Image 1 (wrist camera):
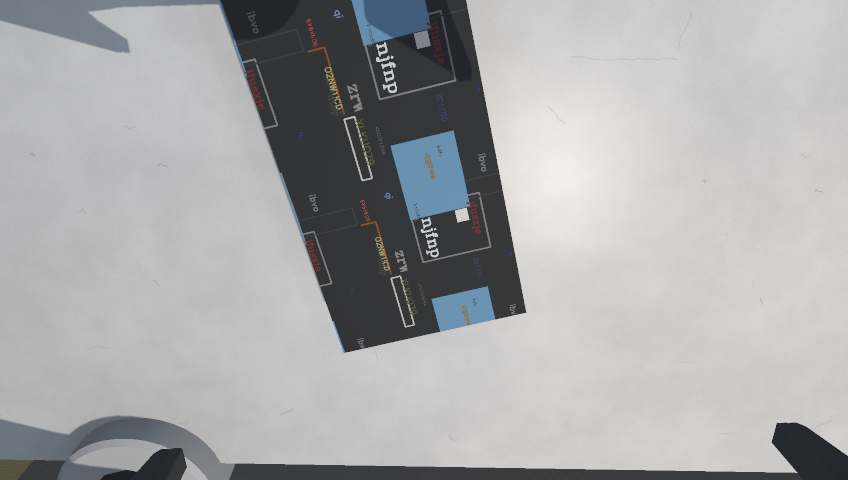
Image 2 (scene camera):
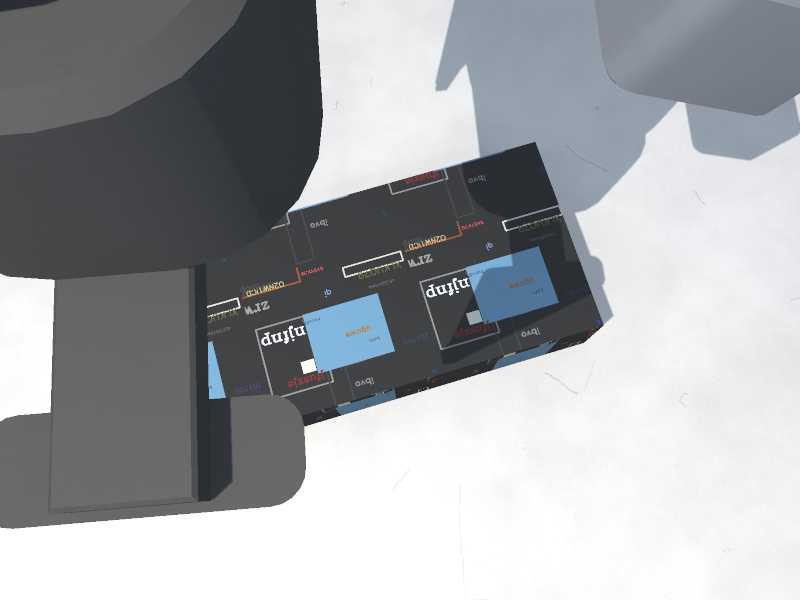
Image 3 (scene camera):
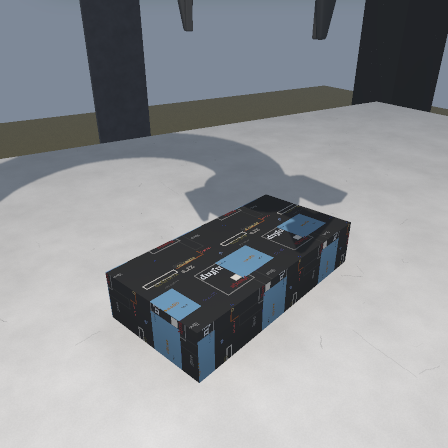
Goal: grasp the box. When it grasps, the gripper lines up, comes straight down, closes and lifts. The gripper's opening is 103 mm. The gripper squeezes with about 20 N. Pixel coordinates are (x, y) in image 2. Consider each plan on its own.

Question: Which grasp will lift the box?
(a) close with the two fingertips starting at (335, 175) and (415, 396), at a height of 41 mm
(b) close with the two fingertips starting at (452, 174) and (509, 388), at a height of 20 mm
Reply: (b)

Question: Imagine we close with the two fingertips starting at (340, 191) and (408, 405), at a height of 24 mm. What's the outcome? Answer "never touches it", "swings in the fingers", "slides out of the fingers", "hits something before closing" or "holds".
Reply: holds

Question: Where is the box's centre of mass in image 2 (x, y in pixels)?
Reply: (374, 298)

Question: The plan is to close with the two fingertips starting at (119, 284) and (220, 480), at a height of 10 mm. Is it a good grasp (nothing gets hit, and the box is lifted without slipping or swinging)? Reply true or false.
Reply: false

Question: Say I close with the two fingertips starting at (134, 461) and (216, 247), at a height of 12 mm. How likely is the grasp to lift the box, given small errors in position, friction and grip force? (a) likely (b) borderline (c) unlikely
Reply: c

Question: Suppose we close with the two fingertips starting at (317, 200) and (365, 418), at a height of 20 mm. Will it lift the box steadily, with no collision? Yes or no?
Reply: Yes

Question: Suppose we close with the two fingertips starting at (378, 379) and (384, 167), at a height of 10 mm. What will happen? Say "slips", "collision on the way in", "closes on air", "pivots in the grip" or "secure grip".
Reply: collision on the way in

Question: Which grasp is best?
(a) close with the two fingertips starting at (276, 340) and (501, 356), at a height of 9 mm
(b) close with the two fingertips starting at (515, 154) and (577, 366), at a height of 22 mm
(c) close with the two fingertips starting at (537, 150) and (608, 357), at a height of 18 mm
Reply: (b)
